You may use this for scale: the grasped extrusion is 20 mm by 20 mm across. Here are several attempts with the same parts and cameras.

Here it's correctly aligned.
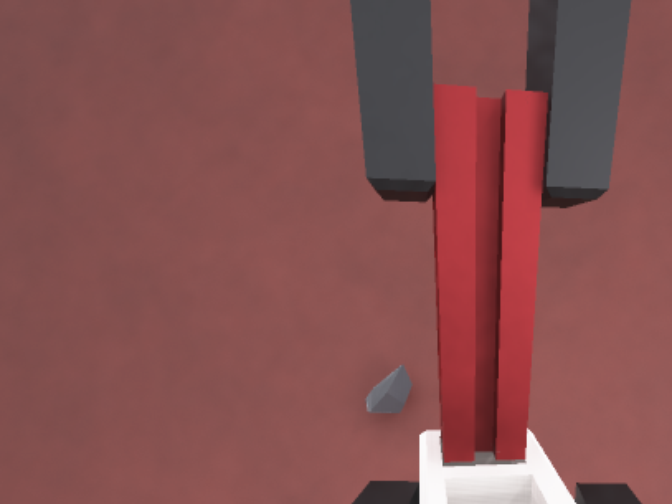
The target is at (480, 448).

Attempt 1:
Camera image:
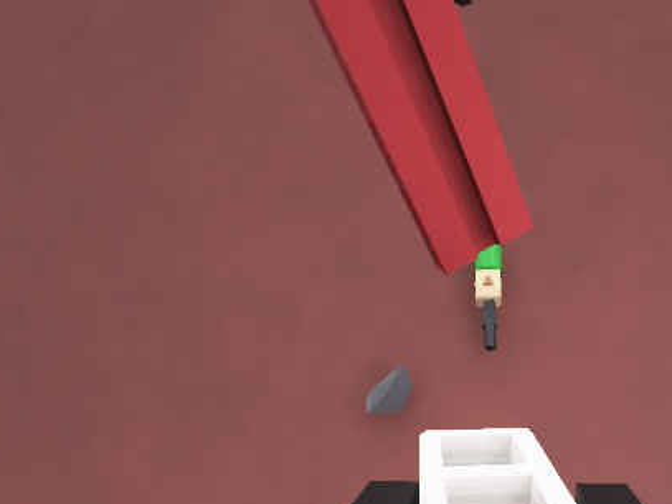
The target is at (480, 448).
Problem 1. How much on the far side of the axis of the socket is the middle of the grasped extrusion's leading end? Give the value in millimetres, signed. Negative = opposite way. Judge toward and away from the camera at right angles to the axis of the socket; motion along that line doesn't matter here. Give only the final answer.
+4.6
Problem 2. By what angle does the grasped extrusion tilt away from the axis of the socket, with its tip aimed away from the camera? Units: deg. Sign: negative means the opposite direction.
+8
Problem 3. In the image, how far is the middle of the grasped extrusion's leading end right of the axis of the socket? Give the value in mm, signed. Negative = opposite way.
-0.4
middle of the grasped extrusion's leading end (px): (480, 249)

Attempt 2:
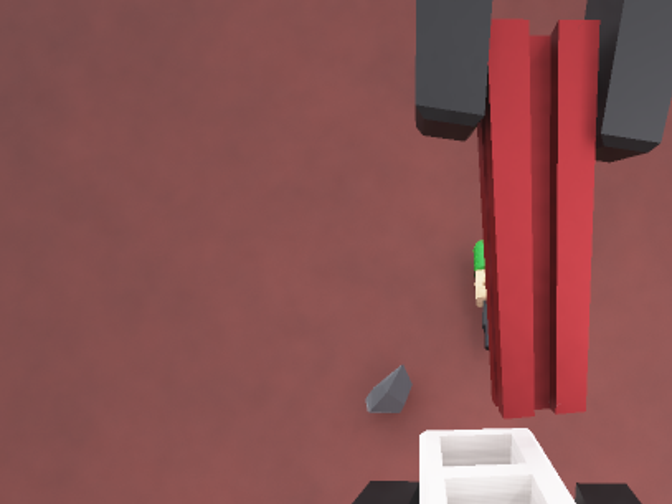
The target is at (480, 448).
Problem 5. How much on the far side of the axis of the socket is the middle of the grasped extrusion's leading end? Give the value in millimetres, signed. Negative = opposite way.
+3.1
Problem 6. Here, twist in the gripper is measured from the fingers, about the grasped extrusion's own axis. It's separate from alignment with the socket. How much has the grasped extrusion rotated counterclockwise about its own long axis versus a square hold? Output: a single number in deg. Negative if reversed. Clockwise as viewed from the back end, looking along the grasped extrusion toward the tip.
0
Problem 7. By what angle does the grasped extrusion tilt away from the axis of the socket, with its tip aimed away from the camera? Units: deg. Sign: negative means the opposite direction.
-3
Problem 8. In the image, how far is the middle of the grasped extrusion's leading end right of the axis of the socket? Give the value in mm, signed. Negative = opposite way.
+13.9
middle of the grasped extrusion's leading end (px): (535, 405)

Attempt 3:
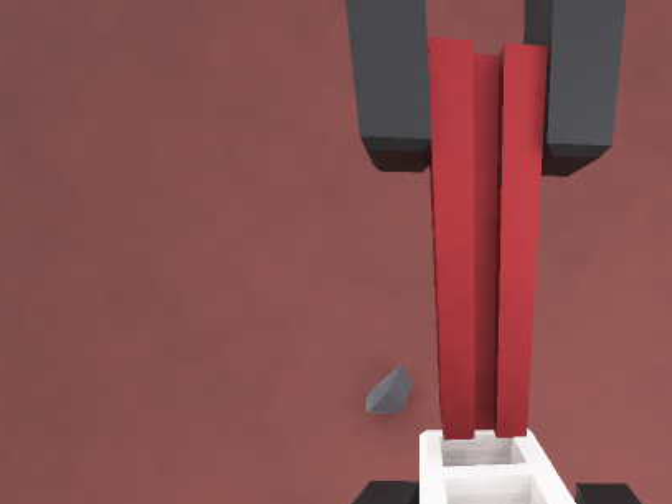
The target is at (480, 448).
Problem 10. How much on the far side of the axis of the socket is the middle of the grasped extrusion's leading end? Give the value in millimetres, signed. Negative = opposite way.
0.0
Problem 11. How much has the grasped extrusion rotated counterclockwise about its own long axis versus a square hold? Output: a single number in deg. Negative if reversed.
0
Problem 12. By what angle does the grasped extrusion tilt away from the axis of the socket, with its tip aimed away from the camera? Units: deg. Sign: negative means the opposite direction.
0
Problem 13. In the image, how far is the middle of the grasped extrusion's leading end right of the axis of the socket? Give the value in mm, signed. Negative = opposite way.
0.0
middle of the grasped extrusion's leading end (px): (480, 424)

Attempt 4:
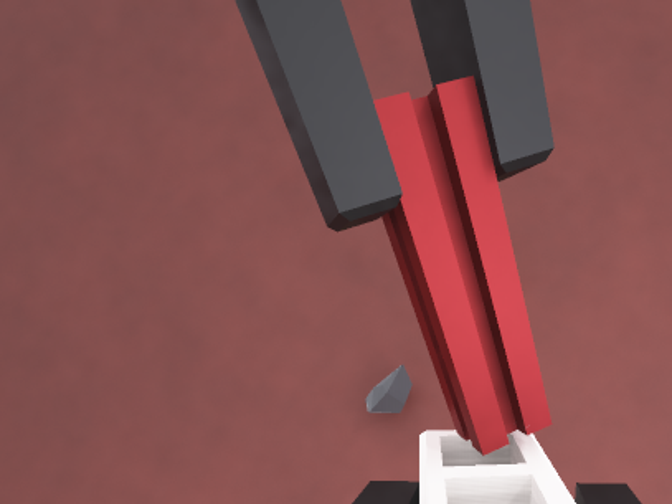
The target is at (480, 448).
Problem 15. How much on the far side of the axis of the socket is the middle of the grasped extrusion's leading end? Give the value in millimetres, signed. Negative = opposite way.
+5.4
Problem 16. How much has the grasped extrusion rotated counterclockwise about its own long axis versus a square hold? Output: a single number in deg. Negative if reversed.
0
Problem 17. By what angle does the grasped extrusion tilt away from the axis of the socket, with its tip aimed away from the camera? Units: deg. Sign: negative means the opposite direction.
+4
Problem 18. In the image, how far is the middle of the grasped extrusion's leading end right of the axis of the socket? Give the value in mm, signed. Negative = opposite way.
+5.7
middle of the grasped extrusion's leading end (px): (502, 429)

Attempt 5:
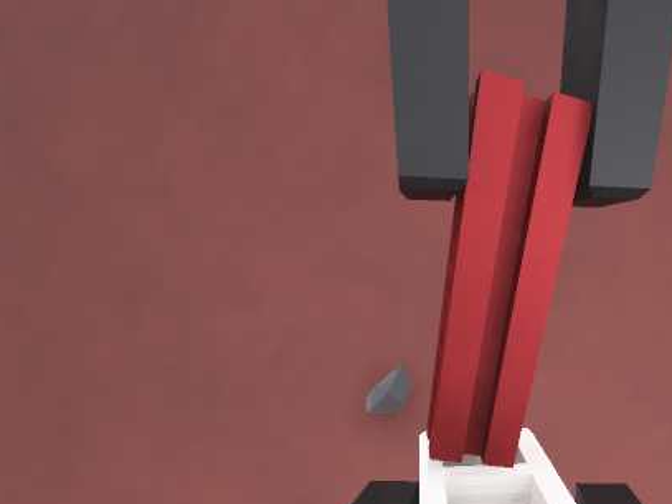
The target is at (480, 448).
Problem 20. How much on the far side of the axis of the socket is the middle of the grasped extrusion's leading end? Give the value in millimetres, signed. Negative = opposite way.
-3.7
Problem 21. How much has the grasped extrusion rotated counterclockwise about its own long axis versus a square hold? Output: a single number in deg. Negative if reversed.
0
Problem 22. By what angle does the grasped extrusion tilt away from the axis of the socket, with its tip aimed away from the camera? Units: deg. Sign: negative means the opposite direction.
-1
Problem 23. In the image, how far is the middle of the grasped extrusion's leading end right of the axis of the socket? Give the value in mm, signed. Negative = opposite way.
-3.4
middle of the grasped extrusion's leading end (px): (467, 447)

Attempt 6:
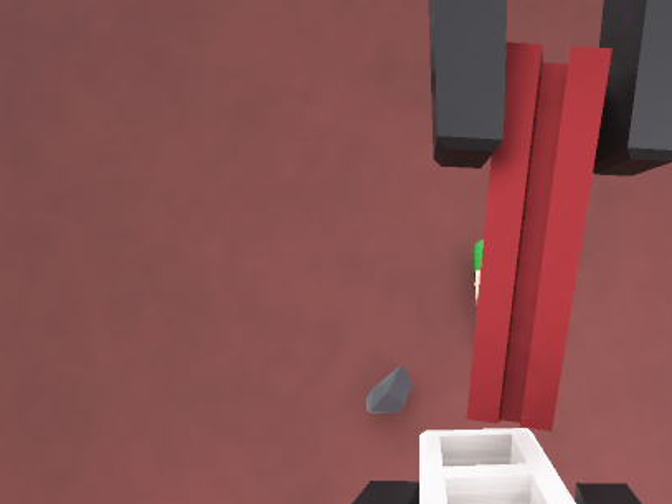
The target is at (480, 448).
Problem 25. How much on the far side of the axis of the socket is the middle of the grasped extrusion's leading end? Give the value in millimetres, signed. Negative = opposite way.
-1.5
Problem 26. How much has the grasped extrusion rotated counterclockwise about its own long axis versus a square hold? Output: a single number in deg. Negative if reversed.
-16
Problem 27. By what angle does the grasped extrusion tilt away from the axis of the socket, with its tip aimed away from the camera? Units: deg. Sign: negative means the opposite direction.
-9
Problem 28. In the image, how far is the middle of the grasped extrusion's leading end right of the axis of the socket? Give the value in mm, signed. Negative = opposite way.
+8.2
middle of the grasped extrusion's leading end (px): (512, 418)

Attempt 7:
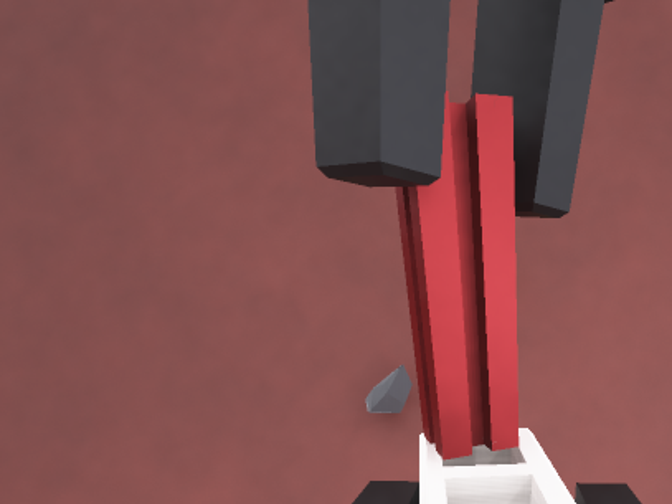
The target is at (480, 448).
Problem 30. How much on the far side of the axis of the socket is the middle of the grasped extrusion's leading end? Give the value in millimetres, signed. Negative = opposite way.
+2.5
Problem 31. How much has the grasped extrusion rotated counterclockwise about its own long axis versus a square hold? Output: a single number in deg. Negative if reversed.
-22
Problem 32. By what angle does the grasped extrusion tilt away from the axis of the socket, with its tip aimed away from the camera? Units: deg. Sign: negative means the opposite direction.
-2
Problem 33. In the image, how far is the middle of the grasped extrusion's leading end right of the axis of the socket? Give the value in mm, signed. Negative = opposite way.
-2.9
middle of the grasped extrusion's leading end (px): (469, 441)
